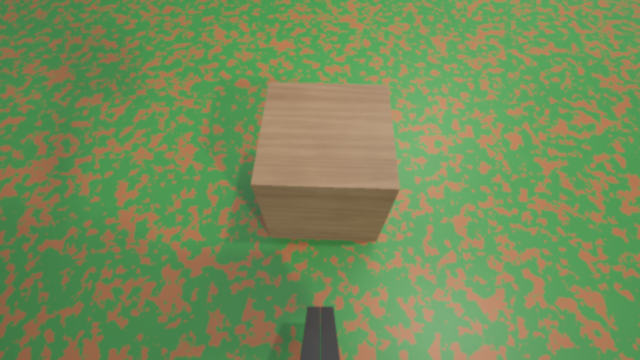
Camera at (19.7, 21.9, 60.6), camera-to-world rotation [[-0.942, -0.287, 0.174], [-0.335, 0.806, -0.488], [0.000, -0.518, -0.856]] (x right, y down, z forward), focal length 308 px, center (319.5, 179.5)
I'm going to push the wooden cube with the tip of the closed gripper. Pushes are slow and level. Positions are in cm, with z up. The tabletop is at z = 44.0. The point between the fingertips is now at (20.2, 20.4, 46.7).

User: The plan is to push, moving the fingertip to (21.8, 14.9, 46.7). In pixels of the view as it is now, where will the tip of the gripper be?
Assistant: (327, 198)

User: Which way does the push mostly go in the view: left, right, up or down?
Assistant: up

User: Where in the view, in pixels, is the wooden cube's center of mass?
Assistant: (325, 166)

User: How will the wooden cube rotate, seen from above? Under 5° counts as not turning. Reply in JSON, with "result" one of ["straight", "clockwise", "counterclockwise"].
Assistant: {"result": "straight"}
